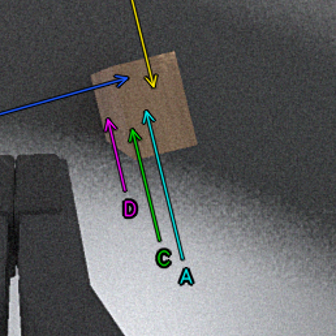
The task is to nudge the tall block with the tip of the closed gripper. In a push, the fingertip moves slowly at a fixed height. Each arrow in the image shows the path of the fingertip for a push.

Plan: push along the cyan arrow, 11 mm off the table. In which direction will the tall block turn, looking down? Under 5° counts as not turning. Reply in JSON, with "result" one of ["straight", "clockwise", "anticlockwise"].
{"result": "anticlockwise"}
